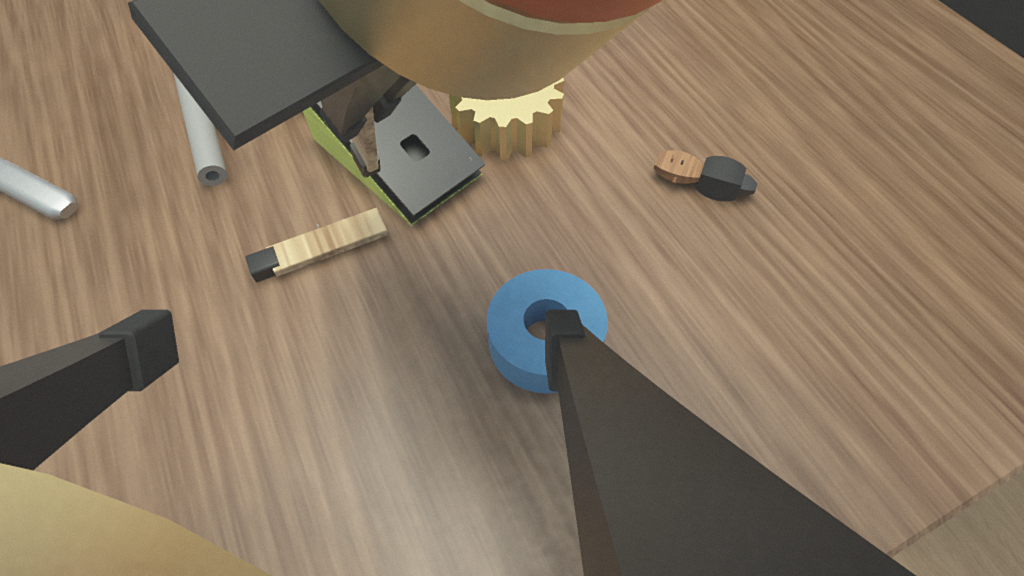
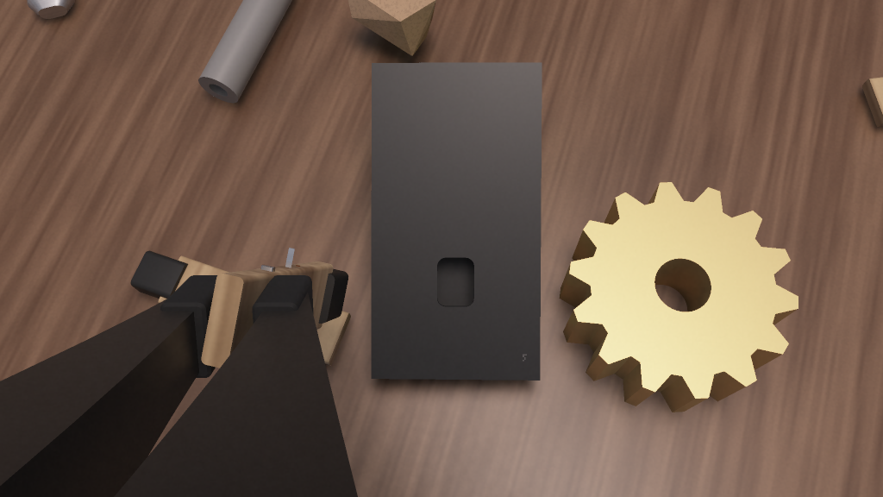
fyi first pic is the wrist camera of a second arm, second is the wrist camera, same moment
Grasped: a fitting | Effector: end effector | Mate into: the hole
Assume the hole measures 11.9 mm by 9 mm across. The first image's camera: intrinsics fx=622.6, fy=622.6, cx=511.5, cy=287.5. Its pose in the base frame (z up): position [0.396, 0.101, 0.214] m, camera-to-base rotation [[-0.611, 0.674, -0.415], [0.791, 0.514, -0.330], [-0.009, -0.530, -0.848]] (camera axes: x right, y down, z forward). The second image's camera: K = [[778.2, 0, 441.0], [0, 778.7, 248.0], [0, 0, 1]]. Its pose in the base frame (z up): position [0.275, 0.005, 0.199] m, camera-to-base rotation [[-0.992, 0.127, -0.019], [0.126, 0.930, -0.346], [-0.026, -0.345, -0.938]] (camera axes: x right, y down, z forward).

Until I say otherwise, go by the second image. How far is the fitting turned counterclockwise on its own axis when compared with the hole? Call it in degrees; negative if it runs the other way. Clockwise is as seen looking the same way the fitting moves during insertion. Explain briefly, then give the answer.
Across its leading end, its midline runs from (325, 313) to (333, 269)
Matched to the hole, that would run from (329, 314) to (329, 269)
So it's rolled about 11° clockwise
Final answer: -11
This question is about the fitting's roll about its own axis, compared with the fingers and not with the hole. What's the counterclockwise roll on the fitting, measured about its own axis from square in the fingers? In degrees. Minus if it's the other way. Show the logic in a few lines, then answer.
Across its leading end, its midline runs from (325, 313) to (333, 269)
Square in the fingers, that would run from (329, 314) to (329, 269)
So it's rolled about 12° clockwise
Final answer: -12
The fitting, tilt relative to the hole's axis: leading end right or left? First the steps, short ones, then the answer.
Leading end at (329, 291)
50 mm back along its center line: (240, 316)
If it were straight, that would be at (273, 315)
The difference has a component of 34.1 px left
At about 6.35 px/mm, that's 34.1 / 6.35 = 5.4 mm
Its back end leans asin(5.4 / 50) = 6° that way, so its leading end points right
Final answer: right
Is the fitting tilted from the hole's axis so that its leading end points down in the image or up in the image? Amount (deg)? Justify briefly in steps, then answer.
Leading end at (329, 291)
50 mm back along its center line: (240, 316)
If it were straight, that would be at (273, 315)
The difference has a component of 0.7 px down in the image
At about 6.39 px/mm, that's 0.7 / 6.39 = 0.1 mm
Its back end leans asin(0.1 / 50) = 0° that way
Final answer: 0°
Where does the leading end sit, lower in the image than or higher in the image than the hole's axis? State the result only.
lower
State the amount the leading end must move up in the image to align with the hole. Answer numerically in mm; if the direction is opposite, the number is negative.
1.1
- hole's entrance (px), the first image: (415, 147)
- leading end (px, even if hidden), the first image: (366, 164)
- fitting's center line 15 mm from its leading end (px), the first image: (364, 147)
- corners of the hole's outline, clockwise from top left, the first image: (398, 142), (414, 132), (431, 152), (415, 163)
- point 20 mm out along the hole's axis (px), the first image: (419, 123)
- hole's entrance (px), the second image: (455, 282)
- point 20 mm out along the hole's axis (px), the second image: (454, 287)
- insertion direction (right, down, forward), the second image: [0.03, -0.02, 1.00]
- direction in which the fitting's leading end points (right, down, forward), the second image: [0.14, -0.02, 0.99]
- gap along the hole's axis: 18.1 mm
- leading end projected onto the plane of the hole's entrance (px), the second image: (342, 286)
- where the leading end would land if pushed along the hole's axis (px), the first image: (365, 184)
